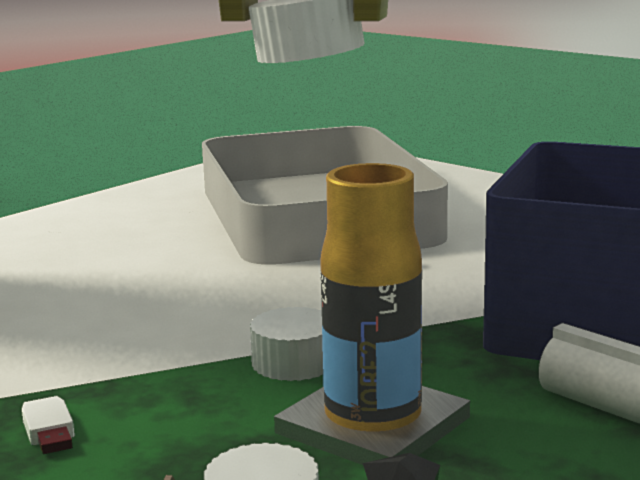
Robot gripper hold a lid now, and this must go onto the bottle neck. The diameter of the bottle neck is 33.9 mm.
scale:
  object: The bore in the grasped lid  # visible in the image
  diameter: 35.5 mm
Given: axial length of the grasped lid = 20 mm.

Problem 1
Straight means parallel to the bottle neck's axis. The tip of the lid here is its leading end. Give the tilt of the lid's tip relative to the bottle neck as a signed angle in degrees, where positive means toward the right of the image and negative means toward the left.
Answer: +7.4°
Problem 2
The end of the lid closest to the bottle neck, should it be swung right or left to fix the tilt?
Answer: It should be swung left.
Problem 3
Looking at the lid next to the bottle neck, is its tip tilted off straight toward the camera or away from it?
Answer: Its tip is tilted off toward the camera.
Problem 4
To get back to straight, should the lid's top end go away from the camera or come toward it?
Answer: Toward
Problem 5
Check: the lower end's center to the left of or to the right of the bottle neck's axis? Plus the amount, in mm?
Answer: left, 21.3 mm
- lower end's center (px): (310, 52)
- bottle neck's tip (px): (370, 173)
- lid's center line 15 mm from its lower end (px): (304, 11)
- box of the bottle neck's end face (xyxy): [327, 163, 412, 185]
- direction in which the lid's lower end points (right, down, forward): [0.16, 0.95, 0.28]
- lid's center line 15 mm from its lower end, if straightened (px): (309, 11)
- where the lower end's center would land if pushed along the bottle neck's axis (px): (314, 176)
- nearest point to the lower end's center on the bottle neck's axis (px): (368, 49)
